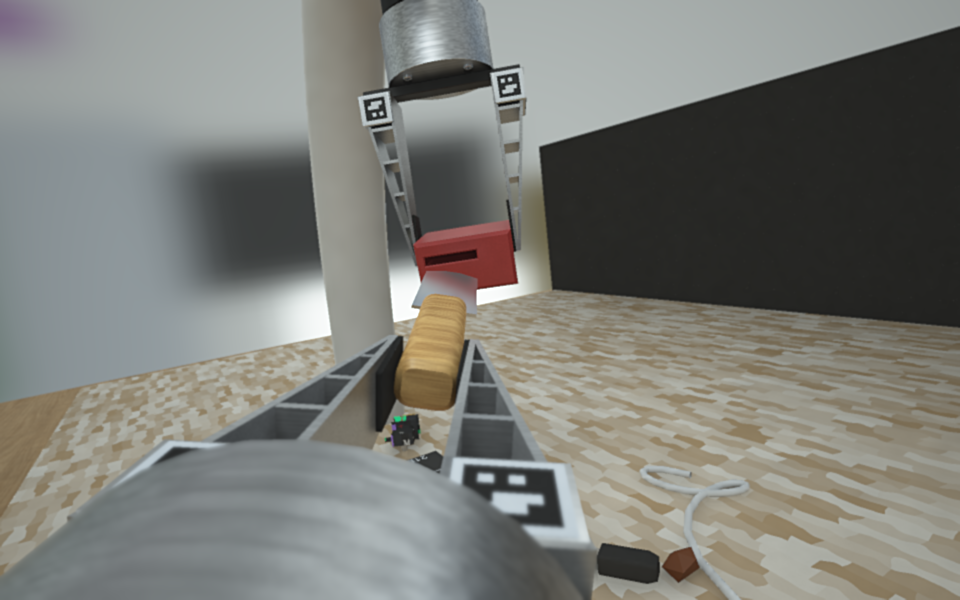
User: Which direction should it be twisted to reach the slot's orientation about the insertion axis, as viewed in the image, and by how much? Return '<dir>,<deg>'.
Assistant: counterclockwise,18
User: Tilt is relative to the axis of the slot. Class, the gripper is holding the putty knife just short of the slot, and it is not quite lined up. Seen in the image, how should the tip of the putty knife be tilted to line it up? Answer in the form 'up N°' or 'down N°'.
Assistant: down 2°
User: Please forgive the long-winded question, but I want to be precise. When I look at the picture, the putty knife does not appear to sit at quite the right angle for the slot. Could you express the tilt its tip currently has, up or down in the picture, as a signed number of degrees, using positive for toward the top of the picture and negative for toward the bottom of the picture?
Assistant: +2°
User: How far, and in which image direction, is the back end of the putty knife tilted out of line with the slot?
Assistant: 2° to the right
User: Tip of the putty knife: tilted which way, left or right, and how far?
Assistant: 2° to the left
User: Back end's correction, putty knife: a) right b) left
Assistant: b
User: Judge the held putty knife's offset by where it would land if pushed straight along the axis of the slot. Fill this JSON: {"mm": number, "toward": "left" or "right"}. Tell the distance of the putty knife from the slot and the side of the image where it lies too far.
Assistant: {"mm": 3, "toward": "right"}
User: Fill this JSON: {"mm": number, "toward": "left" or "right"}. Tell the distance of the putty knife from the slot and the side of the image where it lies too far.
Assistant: {"mm": 3, "toward": "right"}
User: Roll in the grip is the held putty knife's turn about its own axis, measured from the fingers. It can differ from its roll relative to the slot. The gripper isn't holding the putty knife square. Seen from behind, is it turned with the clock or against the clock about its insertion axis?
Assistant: It's turned with the clock.
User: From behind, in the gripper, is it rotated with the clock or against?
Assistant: with
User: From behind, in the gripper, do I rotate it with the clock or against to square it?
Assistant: against
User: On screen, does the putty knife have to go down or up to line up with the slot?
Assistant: Up
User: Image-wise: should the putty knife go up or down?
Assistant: Up
